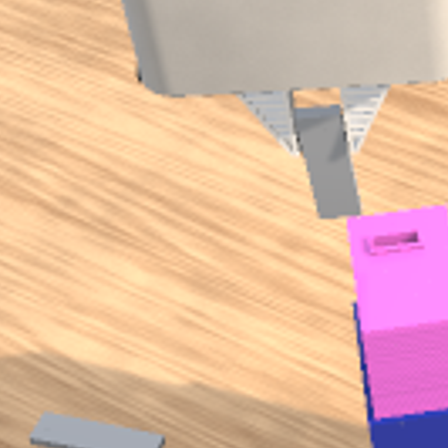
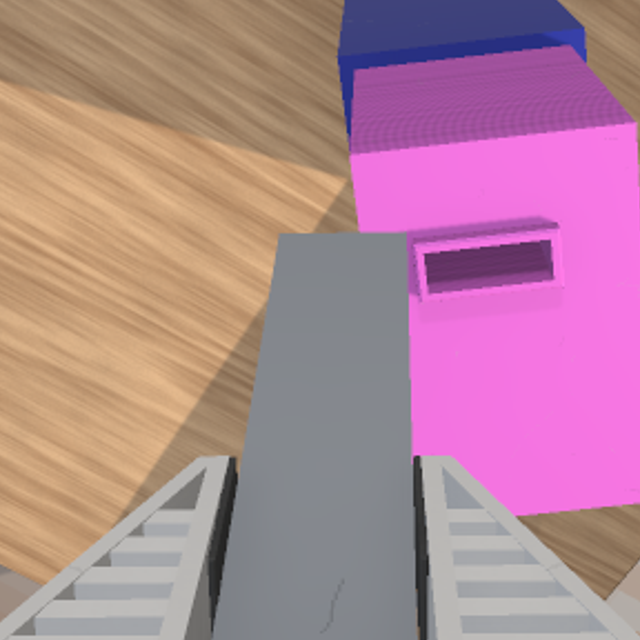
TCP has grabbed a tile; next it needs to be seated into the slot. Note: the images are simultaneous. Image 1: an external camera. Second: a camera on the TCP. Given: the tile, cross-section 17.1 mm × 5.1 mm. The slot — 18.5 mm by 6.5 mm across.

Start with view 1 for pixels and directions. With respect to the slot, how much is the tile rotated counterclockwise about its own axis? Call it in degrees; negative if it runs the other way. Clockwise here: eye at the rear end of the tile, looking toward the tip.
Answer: -5
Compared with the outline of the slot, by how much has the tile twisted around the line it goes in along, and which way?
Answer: Clockwise, 5°.
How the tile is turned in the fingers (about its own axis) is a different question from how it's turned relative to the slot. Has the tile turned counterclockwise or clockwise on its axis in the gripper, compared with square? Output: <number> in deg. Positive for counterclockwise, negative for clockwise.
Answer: 2
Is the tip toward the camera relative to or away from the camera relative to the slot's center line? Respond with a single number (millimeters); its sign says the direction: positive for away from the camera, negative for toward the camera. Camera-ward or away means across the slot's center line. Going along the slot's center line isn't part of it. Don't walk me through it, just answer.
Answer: 9.5
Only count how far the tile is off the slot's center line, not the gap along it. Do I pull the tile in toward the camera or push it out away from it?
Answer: Pull it in toward the camera, 9.5 mm.
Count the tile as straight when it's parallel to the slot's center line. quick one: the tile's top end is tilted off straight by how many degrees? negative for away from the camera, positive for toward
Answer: +11°
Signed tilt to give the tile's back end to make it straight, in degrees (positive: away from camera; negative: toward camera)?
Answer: +11°
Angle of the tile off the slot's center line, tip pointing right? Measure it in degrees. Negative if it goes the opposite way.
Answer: 2
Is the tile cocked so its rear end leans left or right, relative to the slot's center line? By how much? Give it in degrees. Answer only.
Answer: left, 2°
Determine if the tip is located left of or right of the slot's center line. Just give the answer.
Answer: left
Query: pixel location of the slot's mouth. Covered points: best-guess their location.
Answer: (395, 239)
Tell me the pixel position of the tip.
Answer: (340, 213)
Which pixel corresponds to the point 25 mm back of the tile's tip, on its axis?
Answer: (332, 175)
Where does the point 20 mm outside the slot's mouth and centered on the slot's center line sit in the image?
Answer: (390, 203)
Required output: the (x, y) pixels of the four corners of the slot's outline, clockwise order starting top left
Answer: (371, 237), (417, 230), (419, 241), (373, 248)
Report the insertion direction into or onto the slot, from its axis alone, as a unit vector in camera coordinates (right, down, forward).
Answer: [0.04, 0.69, 0.72]
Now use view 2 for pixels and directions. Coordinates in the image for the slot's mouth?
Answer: (489, 266)
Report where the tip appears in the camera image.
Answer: (343, 247)
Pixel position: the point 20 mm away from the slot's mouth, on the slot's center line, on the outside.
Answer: (505, 330)
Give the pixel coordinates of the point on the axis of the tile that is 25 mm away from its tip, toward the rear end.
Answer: (335, 370)
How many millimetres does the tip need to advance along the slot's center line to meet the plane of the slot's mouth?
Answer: 9.5 mm
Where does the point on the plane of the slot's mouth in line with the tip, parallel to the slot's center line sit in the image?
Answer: (345, 221)
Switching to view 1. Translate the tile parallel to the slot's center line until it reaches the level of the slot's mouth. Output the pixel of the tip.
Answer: (343, 230)
